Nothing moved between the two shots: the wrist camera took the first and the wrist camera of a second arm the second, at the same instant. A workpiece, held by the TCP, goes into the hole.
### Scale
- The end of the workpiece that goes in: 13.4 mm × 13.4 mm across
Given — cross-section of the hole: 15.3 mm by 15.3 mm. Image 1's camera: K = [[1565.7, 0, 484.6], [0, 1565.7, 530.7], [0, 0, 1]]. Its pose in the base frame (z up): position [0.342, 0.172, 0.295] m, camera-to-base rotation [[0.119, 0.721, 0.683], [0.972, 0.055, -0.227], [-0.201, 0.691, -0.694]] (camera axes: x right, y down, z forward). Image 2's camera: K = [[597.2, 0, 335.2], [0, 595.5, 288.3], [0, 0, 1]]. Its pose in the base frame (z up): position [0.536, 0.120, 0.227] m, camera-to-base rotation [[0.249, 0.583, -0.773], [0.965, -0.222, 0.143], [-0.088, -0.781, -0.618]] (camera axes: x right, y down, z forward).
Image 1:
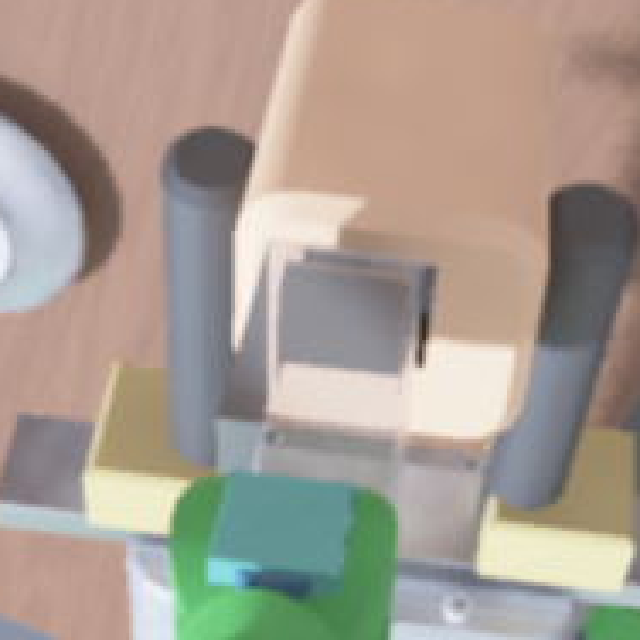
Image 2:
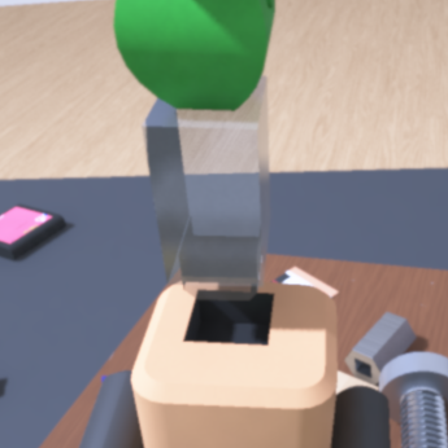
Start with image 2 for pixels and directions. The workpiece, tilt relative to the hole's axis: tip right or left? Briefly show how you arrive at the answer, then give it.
Tip at (226, 284)
30 mm back along its center line: (214, 139)
If it were straight, that would be at (219, 139)
The difference has a component of 5.0 px left
At about 6.23 px/mm, that's 5.0 / 6.23 = 0.8 mm
Its tail end leans asin(0.8 / 30) = 2° that way, so its tip points right
So: Right
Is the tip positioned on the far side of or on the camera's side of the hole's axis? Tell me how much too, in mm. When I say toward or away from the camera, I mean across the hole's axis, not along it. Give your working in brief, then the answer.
Image 2: tip at (226, 284), hole at (231, 316)
Image 1: tip at (352, 285), hole at (365, 311)
Let g be the gap along the axis, d the offset away from image 2's camera, and s the offset to the right in image 2
s ≈ -0.6 mm
In image 2 it looks 6.2 mm out along the axis: 0.76 g + 0.65 d = 6.2
In image 1 it looks -2.6 mm out along the axis: 0.62 g - 0.77 d - 0.17 s = -2.6
Solving: g = 3.1 mm, d = 6.0 mm
So: 6.0 mm to the far side
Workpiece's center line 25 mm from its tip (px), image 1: (321, 434)
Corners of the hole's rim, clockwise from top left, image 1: (302, 248), (437, 265), (424, 369), (297, 353)
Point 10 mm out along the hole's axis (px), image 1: (357, 366)
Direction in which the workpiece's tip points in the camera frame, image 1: [0.07, -0.71, 0.70]
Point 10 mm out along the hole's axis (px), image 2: (229, 273)
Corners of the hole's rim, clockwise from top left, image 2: (197, 289), (274, 293), (268, 345), (182, 341)
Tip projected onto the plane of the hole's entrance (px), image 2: (227, 296)
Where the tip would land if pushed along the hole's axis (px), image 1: (355, 269)
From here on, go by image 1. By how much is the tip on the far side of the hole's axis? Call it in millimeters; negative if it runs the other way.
-5.6
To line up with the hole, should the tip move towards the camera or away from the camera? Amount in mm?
5.6 mm away
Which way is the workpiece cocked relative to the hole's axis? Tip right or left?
Right
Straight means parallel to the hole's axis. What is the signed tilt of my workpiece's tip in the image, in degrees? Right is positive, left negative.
2°
